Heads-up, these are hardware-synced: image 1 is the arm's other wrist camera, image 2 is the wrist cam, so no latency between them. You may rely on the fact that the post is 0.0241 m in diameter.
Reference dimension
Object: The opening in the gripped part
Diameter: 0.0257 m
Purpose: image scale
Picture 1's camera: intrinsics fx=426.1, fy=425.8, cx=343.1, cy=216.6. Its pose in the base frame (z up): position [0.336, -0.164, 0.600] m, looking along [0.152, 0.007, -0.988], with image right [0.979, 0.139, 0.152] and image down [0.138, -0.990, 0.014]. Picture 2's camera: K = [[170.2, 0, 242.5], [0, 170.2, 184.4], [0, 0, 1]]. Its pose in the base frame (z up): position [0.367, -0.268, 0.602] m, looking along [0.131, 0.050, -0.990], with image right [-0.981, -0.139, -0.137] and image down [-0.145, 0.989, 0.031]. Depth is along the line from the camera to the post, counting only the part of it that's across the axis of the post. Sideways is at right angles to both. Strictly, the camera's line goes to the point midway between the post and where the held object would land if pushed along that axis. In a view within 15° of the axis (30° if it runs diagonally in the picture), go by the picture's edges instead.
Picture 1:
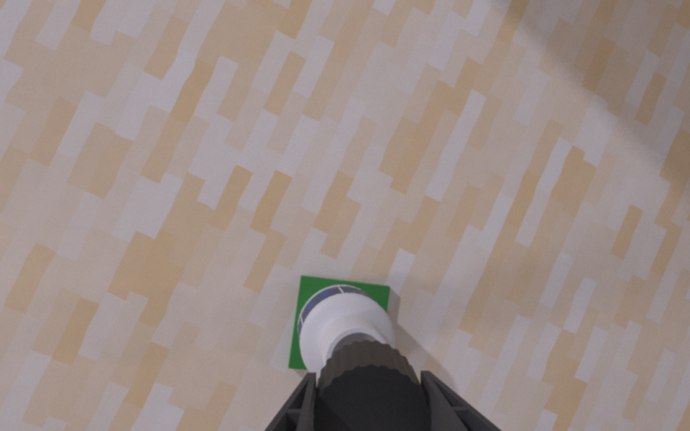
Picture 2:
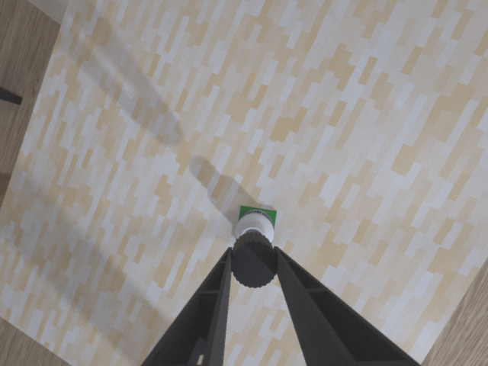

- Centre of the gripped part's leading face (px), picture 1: [367, 389]
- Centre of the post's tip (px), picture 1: [357, 360]
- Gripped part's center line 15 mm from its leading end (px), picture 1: [371, 414]
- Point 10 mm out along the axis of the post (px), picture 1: [363, 370]
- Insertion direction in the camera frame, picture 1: [-0.15, -0.01, 0.99]
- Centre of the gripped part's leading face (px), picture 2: [252, 251]
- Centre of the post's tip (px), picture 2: [252, 240]
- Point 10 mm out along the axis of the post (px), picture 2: [251, 244]
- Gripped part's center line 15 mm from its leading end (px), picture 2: [254, 261]
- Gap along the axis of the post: 25.0 mm
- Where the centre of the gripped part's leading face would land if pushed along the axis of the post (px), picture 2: [254, 239]
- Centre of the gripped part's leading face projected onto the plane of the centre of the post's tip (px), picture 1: [352, 360]
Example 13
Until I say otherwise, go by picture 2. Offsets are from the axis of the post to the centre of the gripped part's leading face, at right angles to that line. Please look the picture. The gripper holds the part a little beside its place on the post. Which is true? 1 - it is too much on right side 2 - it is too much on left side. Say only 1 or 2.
1
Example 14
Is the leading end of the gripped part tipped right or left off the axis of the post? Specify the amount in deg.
Left, 8.0°
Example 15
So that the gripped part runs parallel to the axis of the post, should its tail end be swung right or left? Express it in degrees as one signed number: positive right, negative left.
-8.0
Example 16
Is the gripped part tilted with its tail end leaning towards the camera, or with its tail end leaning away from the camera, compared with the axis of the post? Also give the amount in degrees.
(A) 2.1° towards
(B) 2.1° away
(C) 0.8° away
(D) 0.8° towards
A
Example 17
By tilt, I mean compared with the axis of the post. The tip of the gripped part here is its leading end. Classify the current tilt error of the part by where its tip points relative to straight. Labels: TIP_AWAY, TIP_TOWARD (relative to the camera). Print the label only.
TIP_AWAY
